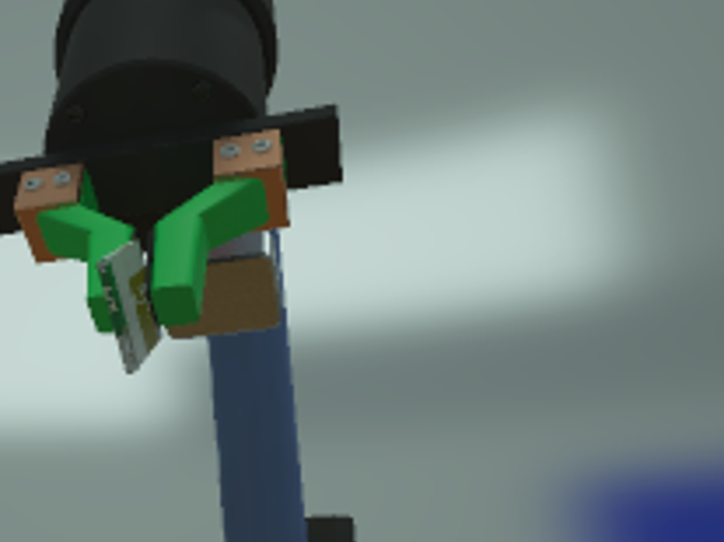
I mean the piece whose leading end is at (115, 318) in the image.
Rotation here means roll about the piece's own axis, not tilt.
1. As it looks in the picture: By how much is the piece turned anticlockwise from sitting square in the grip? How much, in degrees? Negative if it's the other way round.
6
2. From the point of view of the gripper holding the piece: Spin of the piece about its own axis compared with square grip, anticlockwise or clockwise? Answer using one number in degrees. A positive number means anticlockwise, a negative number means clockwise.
-6
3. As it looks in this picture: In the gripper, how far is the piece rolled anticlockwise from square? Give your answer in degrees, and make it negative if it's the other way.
6
